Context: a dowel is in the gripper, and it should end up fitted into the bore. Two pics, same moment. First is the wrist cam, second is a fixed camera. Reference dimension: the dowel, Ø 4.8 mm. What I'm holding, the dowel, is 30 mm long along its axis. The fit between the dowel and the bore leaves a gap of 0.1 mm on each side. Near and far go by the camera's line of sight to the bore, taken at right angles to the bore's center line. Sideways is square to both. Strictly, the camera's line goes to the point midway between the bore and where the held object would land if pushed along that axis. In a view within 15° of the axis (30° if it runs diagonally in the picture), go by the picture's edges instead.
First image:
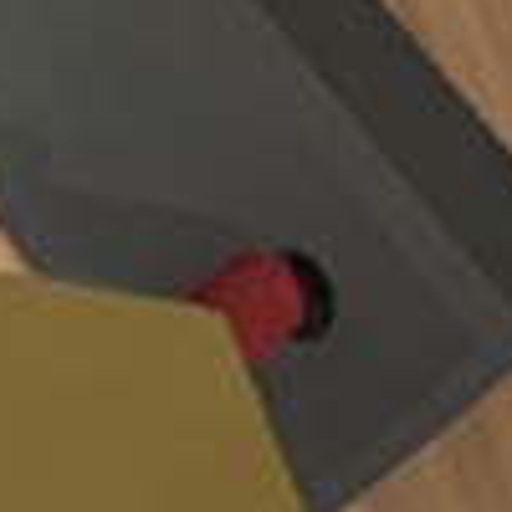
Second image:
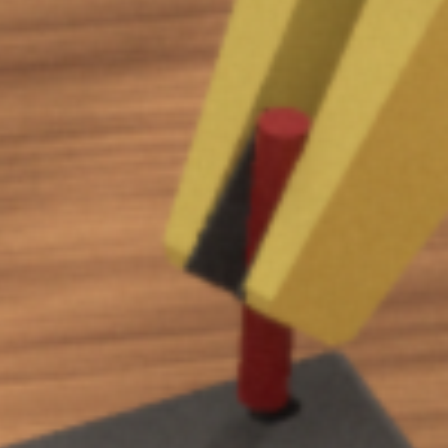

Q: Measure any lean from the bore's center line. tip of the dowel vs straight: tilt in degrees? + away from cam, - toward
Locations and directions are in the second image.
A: +5°
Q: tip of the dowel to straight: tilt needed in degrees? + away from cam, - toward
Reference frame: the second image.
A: -5°
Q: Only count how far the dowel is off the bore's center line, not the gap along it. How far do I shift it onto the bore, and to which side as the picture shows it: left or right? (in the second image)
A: 0.9 mm to the right
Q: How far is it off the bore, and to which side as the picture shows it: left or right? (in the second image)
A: 0.9 mm to the left
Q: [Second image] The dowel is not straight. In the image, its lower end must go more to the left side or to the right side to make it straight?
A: right
